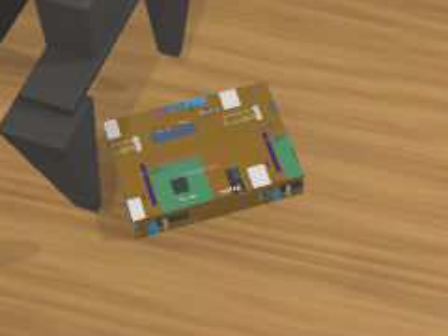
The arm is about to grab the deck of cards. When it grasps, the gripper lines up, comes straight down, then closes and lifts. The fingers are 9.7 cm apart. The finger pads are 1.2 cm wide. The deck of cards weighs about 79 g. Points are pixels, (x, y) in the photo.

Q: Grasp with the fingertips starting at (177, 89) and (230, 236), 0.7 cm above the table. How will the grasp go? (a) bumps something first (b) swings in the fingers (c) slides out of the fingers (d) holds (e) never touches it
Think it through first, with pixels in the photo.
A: Way in: clear.
The fingers overlap it by 1.1 cm from their tips.
Width at the pads: 6.2 cm
Once gripped, the pads press on it head-on.
Weight: about 79 g
Center of mass: (203, 157), 0.1 cm horizontally from the middle of where it's gripped
The pads can hold that.
Answer: d
